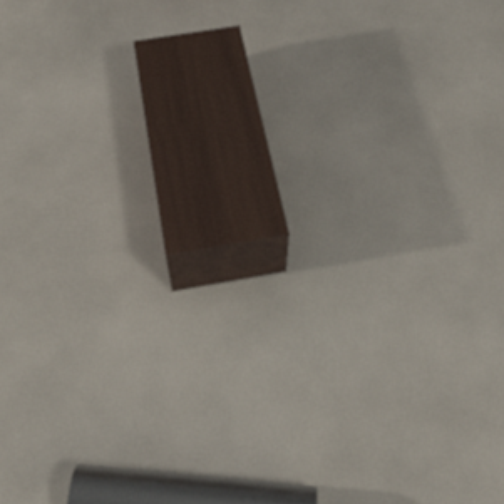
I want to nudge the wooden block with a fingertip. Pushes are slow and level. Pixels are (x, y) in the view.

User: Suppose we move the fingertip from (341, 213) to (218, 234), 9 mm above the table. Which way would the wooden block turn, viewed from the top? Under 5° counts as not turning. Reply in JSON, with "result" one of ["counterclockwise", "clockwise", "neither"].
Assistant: {"result": "clockwise"}
